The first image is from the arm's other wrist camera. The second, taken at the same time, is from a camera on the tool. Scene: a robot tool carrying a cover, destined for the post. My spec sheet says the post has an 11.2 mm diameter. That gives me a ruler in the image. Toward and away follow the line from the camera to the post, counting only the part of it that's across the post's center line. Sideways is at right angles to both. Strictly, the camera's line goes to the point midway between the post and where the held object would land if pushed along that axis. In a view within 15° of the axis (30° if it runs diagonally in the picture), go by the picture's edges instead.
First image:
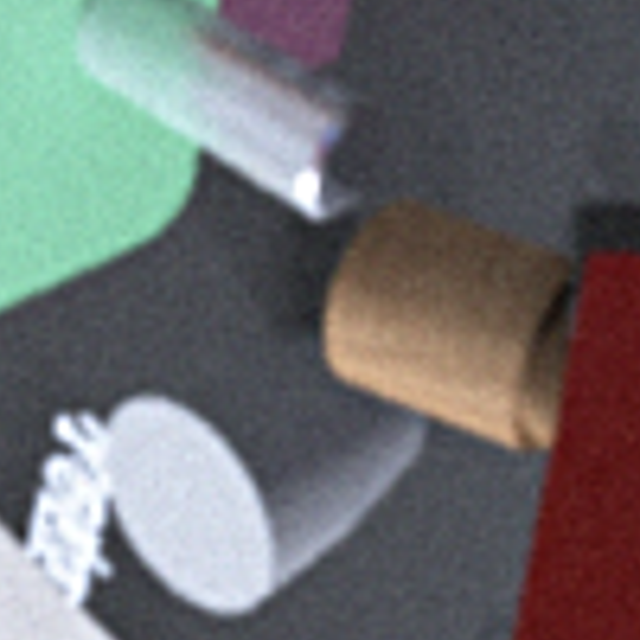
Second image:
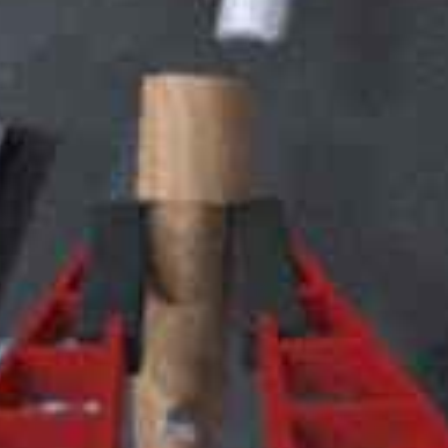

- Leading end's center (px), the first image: [377, 288]
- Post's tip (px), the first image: [351, 164]
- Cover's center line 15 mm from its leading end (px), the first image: [530, 346]
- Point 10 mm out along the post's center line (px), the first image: [439, 217]
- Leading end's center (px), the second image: [198, 80]
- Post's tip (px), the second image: [250, 44]
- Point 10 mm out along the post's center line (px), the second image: [238, 106]
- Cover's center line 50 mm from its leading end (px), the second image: [179, 409]
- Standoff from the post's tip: 8.1 mm
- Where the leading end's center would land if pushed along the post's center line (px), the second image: [208, 29]
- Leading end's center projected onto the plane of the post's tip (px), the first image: [308, 243]

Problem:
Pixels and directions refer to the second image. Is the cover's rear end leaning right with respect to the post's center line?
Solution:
Yes

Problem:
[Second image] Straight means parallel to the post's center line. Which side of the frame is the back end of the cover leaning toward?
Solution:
Right

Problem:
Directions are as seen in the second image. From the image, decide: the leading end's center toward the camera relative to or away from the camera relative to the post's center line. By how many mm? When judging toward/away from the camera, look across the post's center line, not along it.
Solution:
Toward, 4.2 mm

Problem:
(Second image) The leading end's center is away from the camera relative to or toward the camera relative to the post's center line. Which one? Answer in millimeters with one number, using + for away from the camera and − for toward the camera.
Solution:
-4.2

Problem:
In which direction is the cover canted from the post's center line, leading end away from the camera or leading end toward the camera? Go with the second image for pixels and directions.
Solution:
Toward

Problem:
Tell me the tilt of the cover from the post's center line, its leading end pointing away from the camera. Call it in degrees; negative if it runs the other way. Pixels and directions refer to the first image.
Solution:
-0.3
